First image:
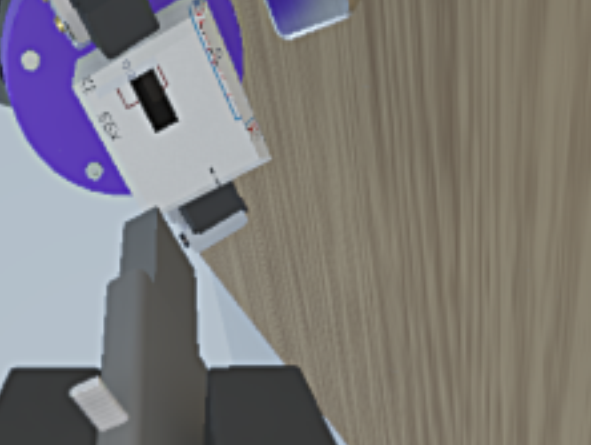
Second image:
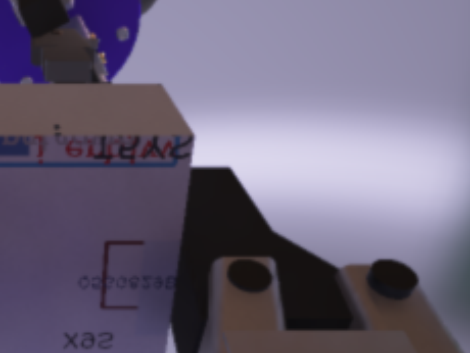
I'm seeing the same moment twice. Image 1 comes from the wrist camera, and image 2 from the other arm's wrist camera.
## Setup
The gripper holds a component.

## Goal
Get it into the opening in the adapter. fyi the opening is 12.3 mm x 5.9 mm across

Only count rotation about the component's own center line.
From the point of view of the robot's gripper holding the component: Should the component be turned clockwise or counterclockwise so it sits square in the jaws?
Clockwise
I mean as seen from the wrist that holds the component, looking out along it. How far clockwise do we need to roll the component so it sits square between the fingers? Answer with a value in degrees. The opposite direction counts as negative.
29
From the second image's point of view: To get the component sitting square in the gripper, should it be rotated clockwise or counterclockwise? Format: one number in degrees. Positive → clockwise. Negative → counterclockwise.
-29
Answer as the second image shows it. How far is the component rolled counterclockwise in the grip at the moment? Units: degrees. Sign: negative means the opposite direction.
-29
